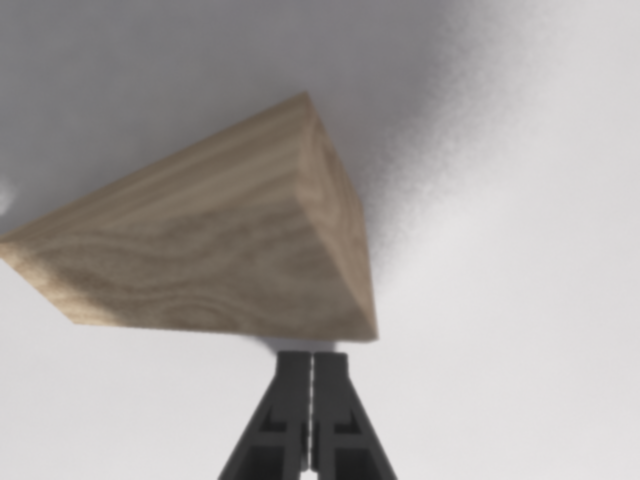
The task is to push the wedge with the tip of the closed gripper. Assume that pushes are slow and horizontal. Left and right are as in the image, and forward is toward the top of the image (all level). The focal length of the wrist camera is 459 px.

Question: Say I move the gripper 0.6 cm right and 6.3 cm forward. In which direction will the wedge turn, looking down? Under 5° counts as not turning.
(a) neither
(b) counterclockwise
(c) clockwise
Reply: b
